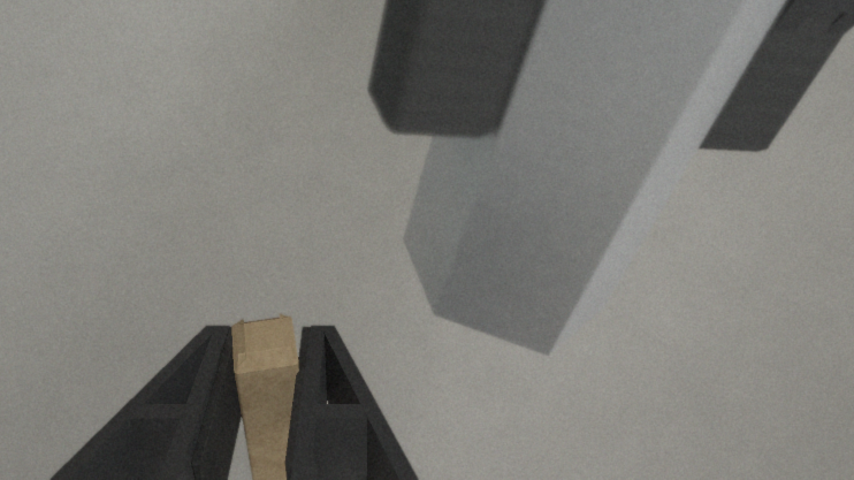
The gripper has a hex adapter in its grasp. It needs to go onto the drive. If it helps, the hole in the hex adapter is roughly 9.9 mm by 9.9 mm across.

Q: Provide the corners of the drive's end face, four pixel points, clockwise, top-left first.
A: (236, 319), (286, 311), (292, 351), (238, 360)
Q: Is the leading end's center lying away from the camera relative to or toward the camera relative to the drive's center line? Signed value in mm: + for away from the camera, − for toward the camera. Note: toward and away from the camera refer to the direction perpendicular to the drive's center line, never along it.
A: -12.8
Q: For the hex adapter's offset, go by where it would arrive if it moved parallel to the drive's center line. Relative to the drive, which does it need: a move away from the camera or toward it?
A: away
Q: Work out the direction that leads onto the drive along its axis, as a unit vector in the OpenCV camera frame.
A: [-0.03, 0.79, 0.61]
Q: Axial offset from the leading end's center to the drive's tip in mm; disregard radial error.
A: 28.0 mm
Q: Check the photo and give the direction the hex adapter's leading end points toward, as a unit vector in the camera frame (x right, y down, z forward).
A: [-0.18, 0.81, 0.56]
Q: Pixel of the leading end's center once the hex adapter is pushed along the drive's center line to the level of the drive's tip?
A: (462, 421)
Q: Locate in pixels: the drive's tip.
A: (263, 335)
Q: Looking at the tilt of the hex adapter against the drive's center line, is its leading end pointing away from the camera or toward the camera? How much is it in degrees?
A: Toward, 3°
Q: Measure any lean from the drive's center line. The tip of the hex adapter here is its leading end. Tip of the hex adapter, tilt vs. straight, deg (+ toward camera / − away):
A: 3°
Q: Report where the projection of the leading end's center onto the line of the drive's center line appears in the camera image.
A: (247, 188)
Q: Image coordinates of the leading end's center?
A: (499, 274)
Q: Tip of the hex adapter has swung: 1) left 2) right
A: 1
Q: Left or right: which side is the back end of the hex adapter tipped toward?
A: Right
